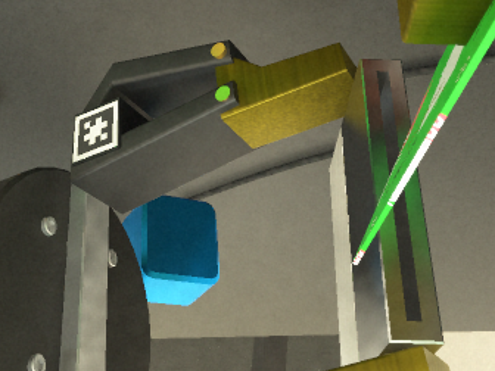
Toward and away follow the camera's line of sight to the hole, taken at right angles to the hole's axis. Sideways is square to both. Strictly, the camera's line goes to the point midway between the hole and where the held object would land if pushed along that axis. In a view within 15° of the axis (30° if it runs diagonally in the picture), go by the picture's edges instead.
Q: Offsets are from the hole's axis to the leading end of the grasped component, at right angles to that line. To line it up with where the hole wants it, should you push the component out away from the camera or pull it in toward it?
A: Pull in
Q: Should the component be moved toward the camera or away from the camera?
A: toward the camera
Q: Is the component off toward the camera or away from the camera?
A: away from the camera
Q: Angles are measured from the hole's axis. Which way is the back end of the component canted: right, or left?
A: It's canted right.
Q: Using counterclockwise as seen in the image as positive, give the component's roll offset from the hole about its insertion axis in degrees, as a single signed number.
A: -27
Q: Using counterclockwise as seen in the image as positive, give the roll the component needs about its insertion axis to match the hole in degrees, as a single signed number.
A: 27
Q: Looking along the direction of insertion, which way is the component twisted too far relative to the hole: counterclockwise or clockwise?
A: clockwise
